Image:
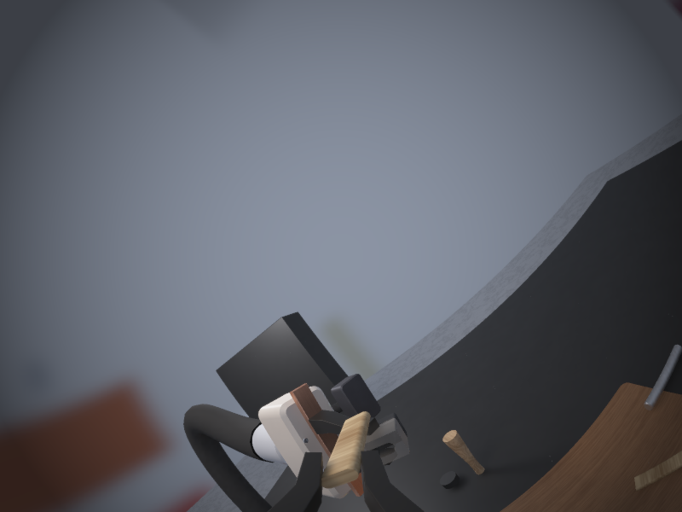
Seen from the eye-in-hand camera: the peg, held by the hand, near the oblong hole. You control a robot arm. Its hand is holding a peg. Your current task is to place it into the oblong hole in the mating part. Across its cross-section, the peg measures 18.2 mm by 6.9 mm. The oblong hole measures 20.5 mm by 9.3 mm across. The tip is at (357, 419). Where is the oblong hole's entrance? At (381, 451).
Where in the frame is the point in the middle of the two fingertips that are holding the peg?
(341, 461)
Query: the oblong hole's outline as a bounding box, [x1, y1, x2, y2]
[366, 443, 395, 460]
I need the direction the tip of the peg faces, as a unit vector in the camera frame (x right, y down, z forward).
[0.17, 0.17, 0.97]
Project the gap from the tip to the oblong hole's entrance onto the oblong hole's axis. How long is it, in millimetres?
3.9 mm
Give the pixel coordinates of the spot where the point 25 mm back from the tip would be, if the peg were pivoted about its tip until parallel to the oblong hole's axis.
(352, 436)
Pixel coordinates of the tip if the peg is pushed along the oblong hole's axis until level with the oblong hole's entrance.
(357, 417)
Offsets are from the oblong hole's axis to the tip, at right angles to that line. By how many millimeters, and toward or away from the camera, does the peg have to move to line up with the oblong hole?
25.0 mm away from the camera.
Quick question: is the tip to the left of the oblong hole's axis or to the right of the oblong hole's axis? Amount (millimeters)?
18.4 mm left
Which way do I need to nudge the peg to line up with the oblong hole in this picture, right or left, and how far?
Right, 18.4 mm
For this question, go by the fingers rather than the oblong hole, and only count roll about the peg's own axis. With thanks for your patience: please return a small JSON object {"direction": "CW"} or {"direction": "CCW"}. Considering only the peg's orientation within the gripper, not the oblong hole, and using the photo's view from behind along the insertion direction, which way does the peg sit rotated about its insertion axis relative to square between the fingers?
{"direction": "CCW"}
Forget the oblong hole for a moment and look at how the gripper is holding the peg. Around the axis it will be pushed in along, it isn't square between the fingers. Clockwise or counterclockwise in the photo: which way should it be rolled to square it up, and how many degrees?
clockwise, 30 degrees
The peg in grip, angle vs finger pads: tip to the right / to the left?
right
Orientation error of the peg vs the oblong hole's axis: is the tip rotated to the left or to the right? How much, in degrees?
1 degree right
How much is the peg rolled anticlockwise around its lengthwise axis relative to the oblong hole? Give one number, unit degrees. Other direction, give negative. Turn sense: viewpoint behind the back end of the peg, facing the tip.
3
